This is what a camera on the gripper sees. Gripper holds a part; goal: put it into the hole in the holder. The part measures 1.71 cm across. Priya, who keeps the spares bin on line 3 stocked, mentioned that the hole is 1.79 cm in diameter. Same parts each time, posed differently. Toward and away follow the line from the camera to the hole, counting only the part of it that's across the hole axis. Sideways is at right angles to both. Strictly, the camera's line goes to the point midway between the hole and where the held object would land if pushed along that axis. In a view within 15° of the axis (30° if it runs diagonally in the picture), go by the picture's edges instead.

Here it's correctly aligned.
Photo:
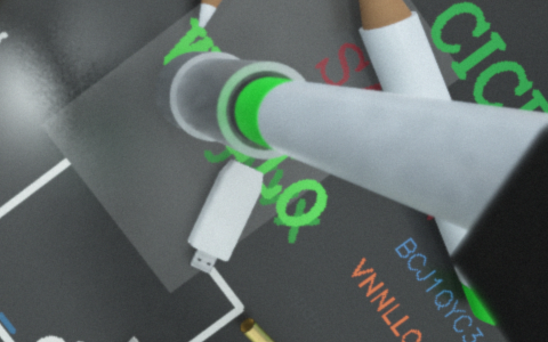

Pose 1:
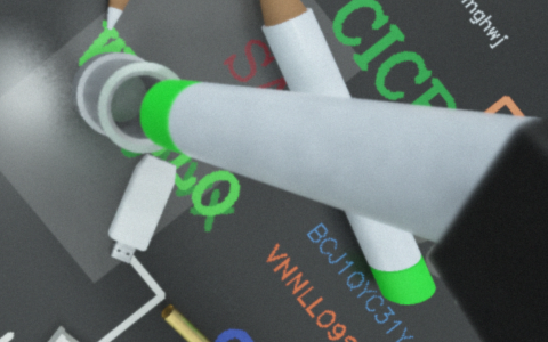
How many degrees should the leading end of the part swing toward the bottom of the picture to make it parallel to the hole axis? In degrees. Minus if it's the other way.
-0.2
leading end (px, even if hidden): (169, 113)

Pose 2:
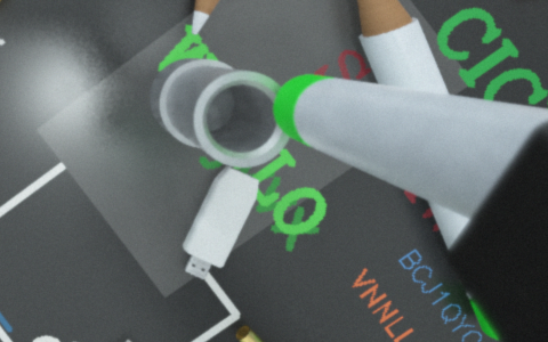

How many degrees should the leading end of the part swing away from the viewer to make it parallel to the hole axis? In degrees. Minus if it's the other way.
-1.6
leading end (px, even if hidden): (307, 107)

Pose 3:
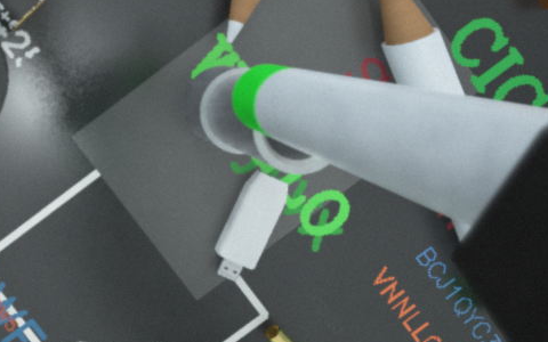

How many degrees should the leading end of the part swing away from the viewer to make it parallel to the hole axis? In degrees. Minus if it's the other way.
1.1
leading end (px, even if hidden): (264, 97)

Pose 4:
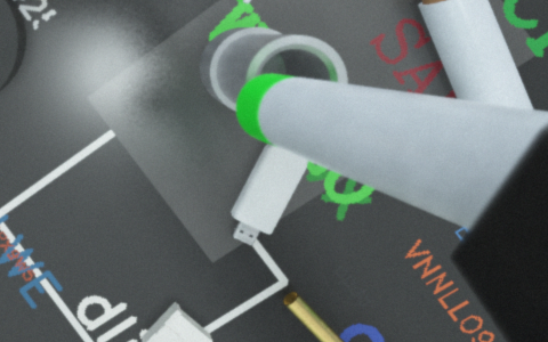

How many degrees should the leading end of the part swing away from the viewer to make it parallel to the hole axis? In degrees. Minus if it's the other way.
7.3
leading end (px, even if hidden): (267, 106)
